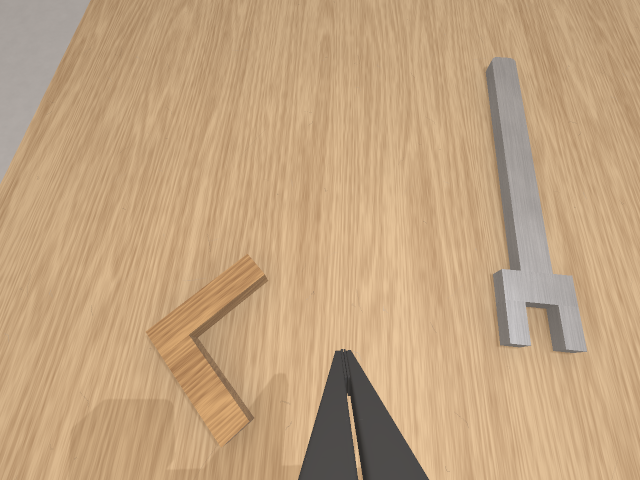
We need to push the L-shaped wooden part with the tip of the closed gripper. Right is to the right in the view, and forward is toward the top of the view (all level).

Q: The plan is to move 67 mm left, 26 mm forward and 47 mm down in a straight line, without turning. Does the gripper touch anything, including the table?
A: No
